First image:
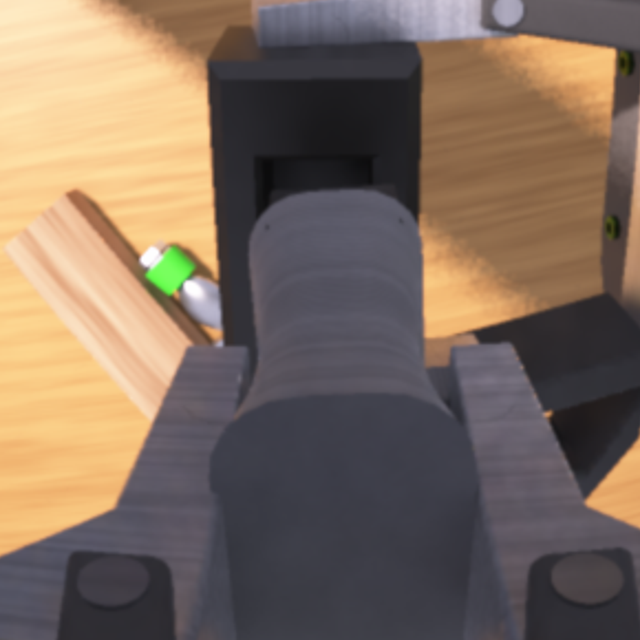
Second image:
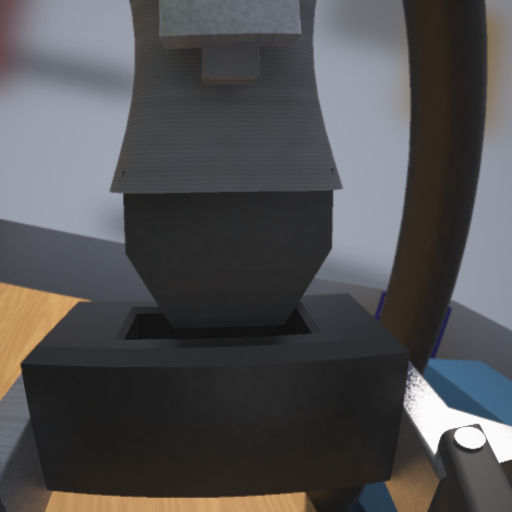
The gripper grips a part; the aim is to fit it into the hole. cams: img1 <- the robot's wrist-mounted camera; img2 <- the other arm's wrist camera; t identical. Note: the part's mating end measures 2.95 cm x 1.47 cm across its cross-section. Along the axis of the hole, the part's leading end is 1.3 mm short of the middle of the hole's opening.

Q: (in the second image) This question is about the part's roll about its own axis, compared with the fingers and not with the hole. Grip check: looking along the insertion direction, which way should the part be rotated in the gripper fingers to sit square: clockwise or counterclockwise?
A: Clockwise
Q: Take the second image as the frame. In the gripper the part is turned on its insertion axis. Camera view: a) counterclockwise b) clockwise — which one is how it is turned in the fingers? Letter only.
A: a
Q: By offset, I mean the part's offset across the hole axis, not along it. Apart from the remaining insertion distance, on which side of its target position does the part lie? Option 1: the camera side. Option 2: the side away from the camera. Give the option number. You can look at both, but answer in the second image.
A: 1
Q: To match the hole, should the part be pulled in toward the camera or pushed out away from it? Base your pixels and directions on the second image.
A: Pushed out
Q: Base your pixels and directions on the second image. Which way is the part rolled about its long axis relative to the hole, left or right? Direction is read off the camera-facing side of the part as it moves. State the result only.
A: right
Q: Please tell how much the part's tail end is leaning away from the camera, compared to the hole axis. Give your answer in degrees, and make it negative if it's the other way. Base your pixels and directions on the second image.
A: -1
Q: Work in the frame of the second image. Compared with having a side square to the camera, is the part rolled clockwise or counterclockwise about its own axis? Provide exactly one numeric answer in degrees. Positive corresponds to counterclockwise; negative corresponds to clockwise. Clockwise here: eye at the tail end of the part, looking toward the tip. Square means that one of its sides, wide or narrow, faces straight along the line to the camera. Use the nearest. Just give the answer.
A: 4
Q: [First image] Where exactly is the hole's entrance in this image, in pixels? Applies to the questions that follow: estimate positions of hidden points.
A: [318, 262]
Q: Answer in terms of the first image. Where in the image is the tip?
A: [337, 256]
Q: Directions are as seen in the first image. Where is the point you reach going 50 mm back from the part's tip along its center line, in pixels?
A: [345, 485]
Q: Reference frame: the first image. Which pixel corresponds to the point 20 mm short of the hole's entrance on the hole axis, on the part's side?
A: [315, 334]
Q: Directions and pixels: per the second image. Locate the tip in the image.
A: [227, 317]
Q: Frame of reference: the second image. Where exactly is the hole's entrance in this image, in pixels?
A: [217, 320]
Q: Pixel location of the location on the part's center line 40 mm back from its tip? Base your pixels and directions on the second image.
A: [224, 64]
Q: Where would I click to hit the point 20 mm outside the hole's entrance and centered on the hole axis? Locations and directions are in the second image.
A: [214, 200]
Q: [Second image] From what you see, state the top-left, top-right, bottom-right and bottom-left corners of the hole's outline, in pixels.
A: [136, 308], [296, 303], [314, 331], [121, 337]
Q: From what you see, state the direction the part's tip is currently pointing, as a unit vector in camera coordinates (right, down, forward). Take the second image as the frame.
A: [0.02, 0.99, 0.14]
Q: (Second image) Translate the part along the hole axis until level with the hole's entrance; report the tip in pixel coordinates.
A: [227, 325]
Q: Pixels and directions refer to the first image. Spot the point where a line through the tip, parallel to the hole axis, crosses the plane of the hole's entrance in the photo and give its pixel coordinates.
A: [337, 252]
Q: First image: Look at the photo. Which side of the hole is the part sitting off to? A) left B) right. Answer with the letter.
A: B
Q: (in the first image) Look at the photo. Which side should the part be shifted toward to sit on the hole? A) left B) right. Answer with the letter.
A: A
